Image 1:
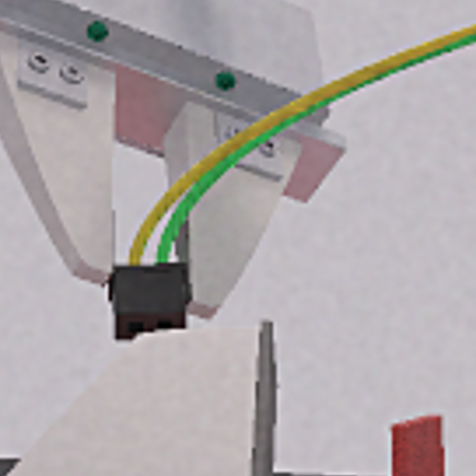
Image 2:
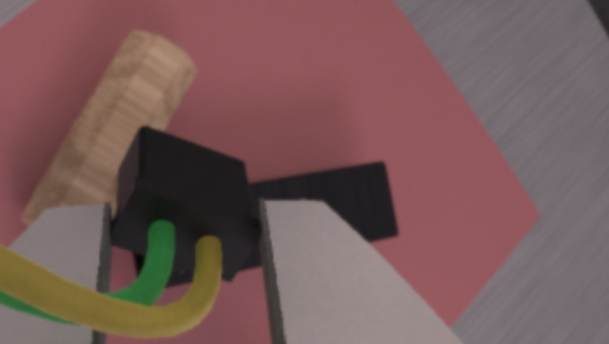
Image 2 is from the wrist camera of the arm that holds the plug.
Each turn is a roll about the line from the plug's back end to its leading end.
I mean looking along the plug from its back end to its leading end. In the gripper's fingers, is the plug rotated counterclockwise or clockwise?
clockwise

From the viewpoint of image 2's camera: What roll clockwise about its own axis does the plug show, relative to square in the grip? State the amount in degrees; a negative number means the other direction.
26
